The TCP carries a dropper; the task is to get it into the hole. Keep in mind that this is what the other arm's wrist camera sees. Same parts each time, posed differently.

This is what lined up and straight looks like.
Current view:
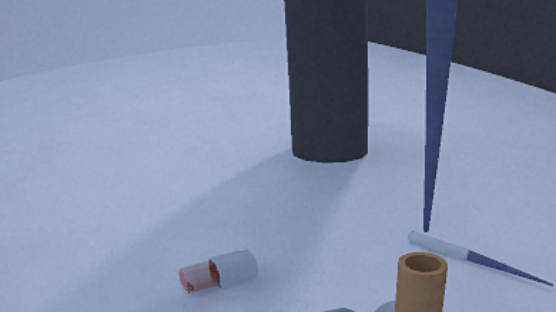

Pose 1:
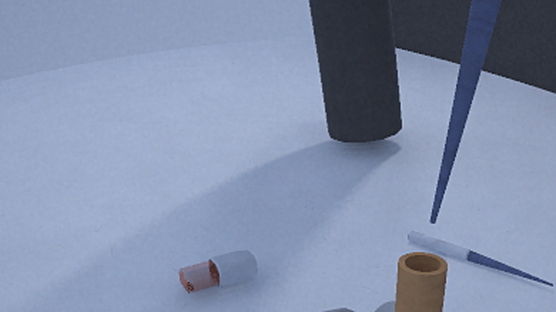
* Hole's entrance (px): (423, 263)
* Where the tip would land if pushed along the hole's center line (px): (427, 271)
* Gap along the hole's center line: 10 mm

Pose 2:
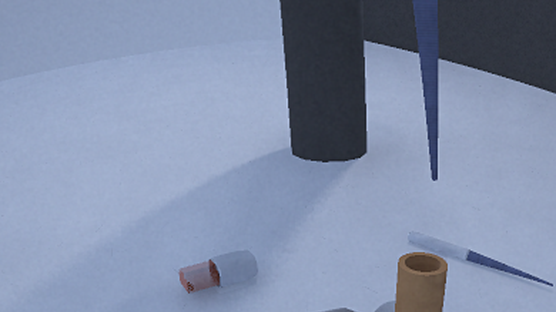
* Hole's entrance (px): (423, 263)
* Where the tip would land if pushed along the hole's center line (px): (427, 260)
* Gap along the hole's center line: 17 mm

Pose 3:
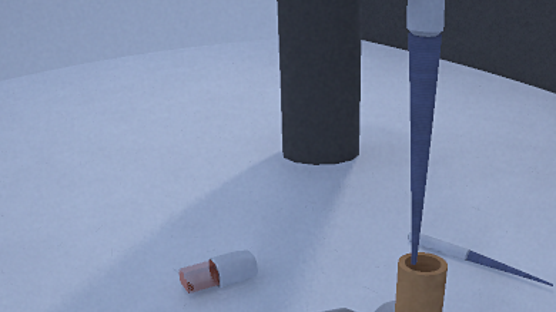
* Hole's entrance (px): (423, 263)
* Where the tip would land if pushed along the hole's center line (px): (413, 268)
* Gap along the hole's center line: 1 mm

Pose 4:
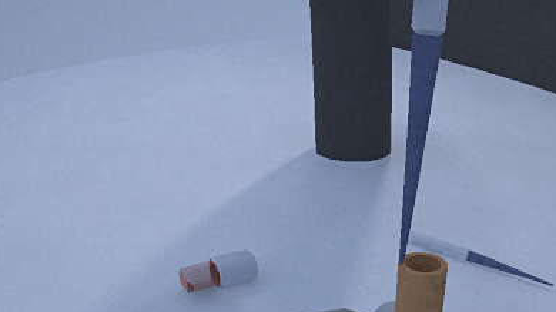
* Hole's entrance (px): (423, 263)
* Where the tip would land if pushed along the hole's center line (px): (401, 263)
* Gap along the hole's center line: 0 mm

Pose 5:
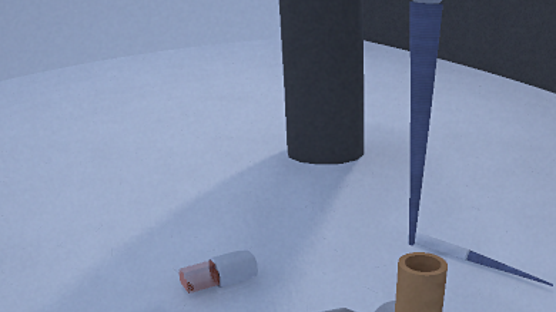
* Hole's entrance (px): (423, 263)
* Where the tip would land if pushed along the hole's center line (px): (409, 272)
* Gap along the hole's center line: 6 mm

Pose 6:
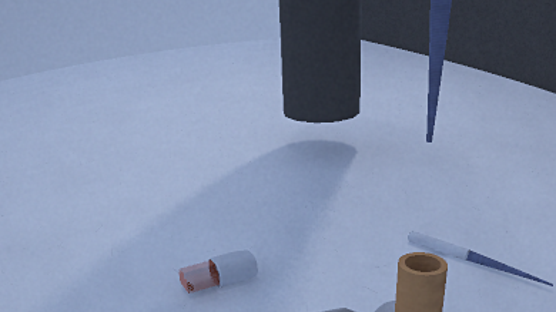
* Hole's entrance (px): (423, 263)
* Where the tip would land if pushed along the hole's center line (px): (420, 255)
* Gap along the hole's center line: 24 mm

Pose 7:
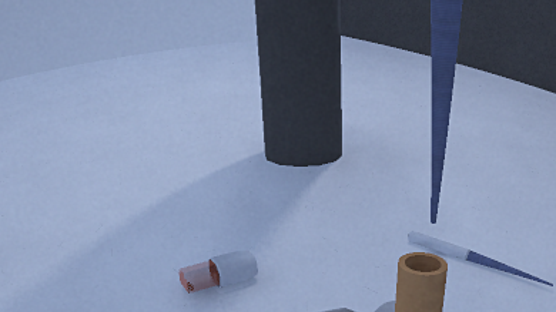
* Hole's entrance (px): (423, 263)
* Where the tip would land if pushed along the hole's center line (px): (429, 266)
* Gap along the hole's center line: 10 mm
